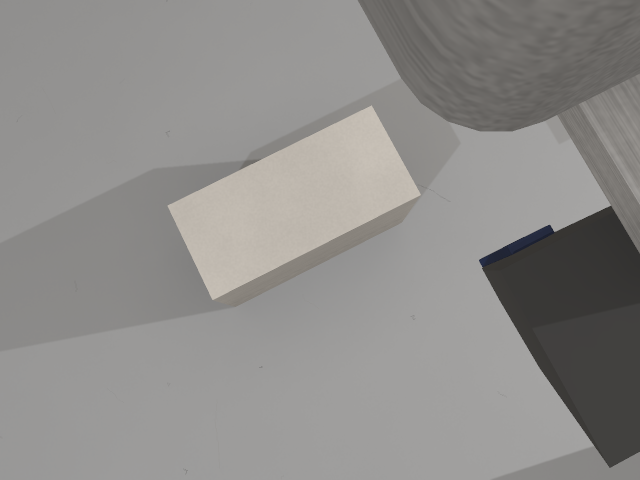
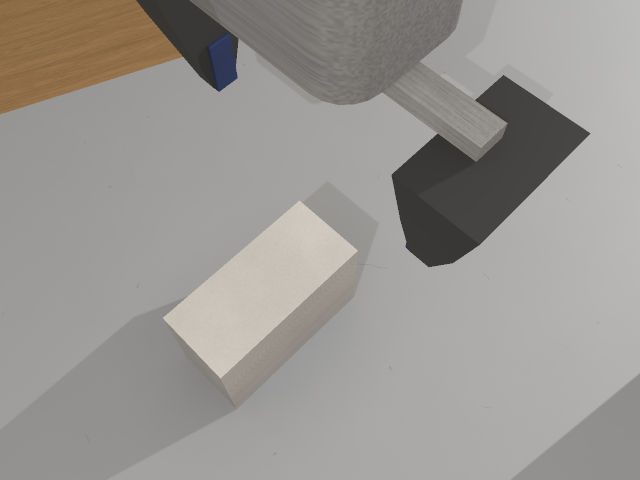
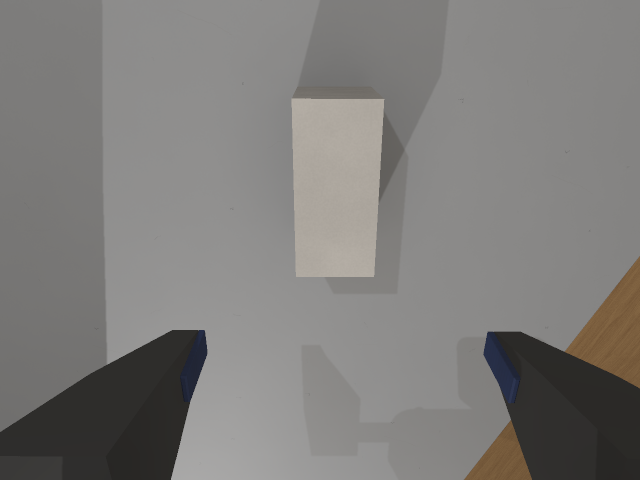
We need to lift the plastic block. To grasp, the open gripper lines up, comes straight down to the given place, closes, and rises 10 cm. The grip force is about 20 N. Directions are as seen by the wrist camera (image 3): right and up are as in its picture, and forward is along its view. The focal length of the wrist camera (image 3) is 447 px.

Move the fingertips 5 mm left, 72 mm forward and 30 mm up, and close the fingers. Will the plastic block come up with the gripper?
Yes.
